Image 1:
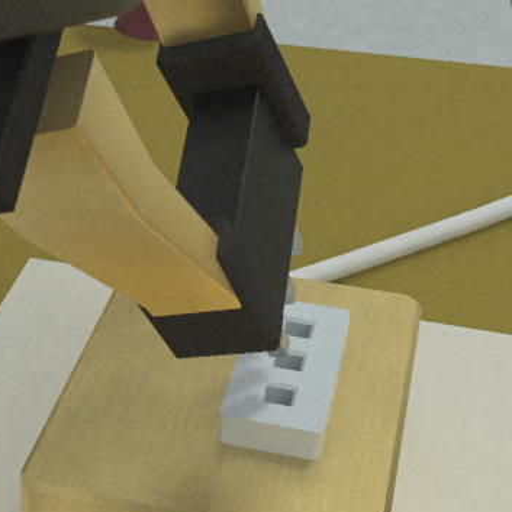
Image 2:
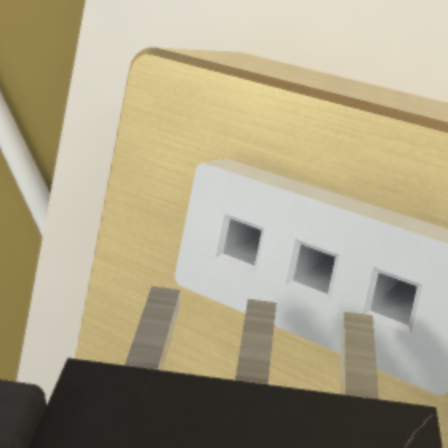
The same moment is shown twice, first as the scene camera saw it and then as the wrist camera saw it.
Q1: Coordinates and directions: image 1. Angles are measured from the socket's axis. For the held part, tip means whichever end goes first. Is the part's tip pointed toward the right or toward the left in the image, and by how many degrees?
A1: Toward the right, 22°
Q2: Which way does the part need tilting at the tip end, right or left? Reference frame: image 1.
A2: Left
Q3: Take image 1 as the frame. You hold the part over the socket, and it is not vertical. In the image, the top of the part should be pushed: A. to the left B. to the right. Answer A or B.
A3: B
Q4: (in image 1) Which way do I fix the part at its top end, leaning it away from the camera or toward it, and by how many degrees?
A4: Away from the camera, 24°
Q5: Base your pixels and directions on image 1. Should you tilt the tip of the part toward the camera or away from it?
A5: toward
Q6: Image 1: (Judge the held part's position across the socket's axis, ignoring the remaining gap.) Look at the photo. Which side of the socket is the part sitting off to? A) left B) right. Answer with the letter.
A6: A
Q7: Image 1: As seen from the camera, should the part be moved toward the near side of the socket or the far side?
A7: near
